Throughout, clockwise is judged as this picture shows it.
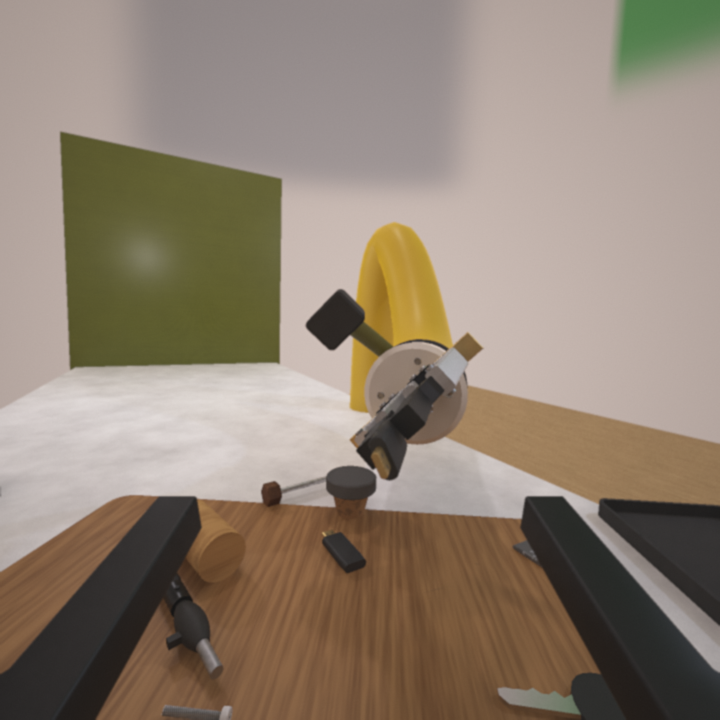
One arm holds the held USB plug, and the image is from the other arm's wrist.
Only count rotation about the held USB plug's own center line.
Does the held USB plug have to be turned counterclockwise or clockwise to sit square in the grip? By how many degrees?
counterclockwise, 19°
